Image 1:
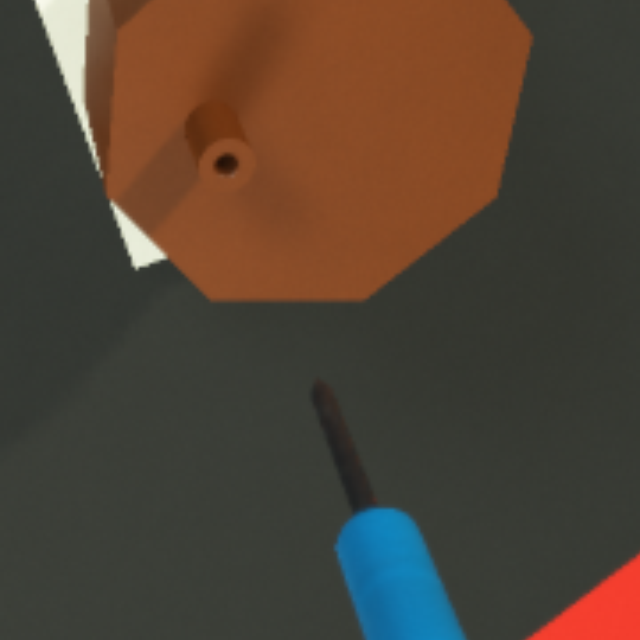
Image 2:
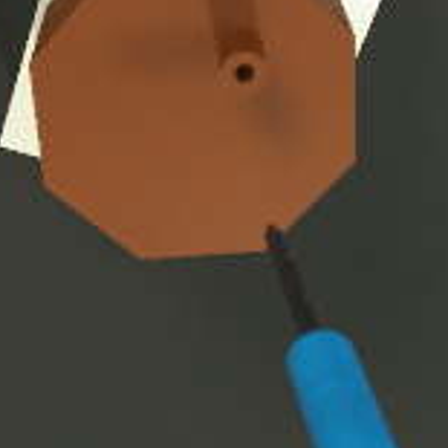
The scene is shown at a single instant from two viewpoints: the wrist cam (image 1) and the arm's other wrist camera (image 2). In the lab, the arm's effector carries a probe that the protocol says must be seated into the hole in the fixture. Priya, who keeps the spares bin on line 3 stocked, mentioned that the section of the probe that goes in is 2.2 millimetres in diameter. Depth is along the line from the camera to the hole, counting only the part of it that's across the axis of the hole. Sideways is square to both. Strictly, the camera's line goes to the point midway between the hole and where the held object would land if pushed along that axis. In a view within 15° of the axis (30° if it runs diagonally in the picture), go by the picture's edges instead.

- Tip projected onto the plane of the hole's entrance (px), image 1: (227, 159)
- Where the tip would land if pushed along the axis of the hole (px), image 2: (247, 77)
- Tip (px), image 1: (316, 379)
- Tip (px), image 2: (269, 224)
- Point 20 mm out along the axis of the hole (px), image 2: (250, 120)
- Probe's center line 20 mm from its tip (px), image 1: (354, 479)
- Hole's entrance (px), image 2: (244, 74)

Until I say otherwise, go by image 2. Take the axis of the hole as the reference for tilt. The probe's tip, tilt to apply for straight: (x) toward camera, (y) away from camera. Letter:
y

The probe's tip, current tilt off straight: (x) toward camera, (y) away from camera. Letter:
x
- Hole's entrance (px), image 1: (227, 165)
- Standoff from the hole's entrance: 53.4 mm
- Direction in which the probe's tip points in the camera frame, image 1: [0.00, -0.51, 0.86]

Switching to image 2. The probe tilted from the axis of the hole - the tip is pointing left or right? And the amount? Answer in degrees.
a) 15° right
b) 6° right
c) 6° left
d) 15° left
c
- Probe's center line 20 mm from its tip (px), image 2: (300, 306)
